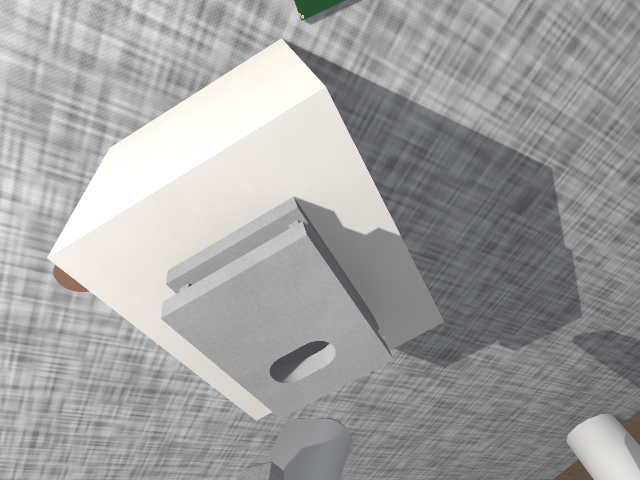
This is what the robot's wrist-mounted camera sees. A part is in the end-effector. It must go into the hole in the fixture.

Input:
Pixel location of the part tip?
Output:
(318, 430)
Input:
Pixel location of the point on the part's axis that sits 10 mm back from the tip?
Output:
(303, 465)
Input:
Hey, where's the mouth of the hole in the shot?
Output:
(302, 362)
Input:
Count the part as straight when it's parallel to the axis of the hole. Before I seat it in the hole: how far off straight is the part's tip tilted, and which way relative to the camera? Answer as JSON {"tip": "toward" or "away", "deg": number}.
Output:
{"tip": "away", "deg": 11}
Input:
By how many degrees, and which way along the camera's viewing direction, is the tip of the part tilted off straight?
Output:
11° away from the camera
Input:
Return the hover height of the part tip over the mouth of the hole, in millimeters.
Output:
23.1
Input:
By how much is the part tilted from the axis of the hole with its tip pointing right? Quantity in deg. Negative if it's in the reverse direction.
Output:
31
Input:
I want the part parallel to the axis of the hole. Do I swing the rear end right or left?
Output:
Right
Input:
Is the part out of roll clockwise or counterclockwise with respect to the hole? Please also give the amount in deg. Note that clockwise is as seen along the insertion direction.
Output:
2° clockwise
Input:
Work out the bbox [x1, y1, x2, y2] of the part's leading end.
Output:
[290, 418, 348, 442]
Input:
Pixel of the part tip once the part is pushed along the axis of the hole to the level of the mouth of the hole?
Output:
(302, 359)
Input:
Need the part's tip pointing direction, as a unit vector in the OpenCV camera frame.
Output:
[0.35, -0.44, 0.83]
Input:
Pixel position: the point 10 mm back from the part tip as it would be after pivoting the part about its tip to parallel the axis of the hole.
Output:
(327, 469)
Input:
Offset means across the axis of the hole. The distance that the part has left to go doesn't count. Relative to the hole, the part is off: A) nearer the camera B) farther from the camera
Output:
A
